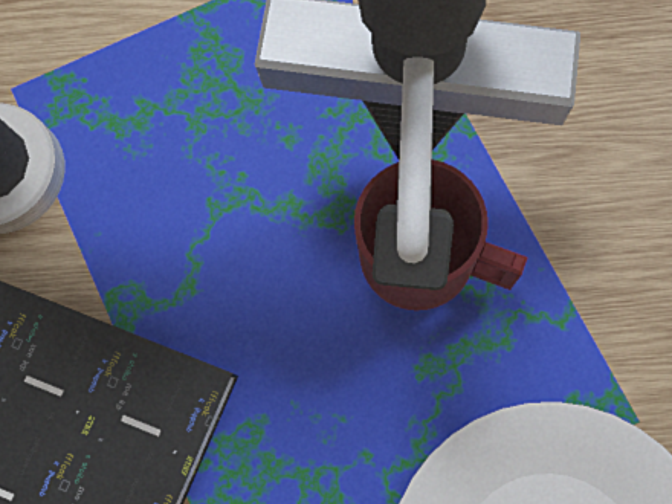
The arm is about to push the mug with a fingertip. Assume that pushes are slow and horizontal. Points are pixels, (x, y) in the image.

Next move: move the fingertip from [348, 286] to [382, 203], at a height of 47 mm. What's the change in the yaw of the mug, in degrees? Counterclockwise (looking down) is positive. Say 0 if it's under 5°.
-42
